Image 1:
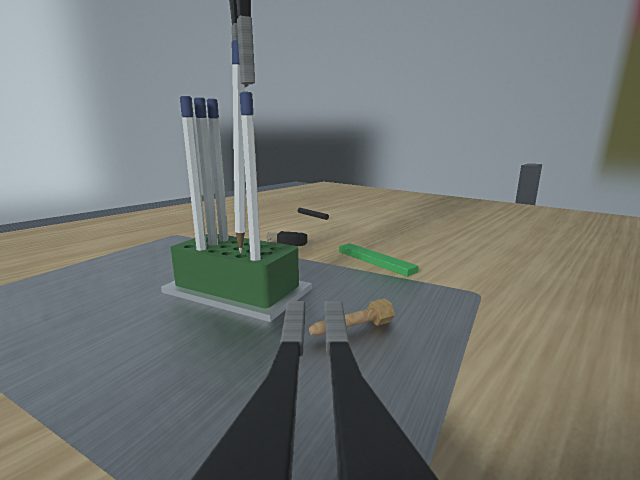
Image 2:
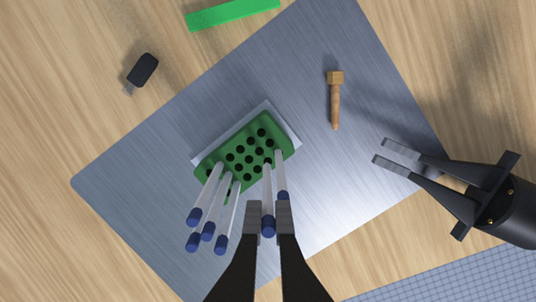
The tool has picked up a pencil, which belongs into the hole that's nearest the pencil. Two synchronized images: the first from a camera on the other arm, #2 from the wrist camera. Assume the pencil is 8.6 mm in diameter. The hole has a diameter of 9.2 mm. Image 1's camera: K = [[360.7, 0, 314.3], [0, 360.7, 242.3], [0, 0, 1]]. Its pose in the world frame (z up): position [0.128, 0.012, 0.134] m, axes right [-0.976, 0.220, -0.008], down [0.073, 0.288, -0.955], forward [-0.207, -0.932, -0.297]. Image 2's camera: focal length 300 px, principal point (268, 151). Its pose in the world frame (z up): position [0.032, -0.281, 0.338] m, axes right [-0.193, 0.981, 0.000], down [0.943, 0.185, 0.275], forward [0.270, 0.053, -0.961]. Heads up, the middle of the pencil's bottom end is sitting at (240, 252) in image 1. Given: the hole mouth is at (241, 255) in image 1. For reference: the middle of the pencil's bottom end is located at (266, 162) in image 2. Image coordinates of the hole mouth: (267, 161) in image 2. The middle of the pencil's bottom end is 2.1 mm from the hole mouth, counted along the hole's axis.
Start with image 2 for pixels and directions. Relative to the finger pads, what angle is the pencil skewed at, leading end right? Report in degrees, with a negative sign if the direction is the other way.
-0.6
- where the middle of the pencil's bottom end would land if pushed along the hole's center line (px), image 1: (240, 255)
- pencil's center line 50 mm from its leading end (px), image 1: (239, 189)
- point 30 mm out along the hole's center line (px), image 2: (267, 171)
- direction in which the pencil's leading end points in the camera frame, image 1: [-0.05, 0.96, 0.28]
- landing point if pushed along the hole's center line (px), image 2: (266, 161)
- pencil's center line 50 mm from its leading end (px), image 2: (267, 177)
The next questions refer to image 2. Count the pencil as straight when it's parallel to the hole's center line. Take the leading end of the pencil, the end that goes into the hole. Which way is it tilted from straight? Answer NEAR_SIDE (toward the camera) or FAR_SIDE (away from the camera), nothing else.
FAR_SIDE
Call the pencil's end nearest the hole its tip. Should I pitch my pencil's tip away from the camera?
No.
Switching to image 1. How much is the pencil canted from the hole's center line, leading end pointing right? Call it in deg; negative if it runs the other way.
-3.3
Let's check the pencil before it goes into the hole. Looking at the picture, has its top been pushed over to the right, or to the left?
Right
